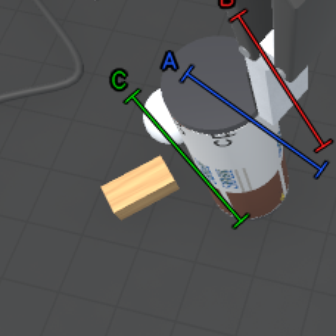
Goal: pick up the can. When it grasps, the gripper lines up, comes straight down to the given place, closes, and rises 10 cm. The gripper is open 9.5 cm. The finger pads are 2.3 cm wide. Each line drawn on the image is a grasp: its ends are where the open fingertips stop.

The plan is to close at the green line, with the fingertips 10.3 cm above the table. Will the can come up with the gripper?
No
